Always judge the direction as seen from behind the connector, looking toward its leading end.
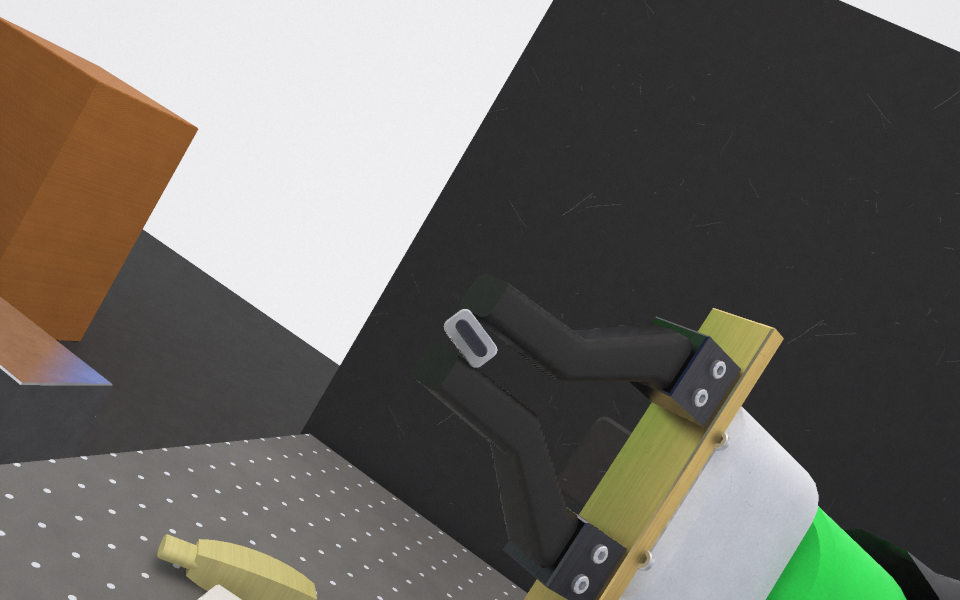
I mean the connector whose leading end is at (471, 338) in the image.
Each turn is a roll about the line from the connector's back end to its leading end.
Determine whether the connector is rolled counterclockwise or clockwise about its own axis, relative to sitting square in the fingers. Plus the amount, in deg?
18.7° counterclockwise

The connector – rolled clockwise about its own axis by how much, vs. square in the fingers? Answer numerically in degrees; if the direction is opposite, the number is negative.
-18.7

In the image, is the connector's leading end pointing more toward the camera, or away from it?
Toward
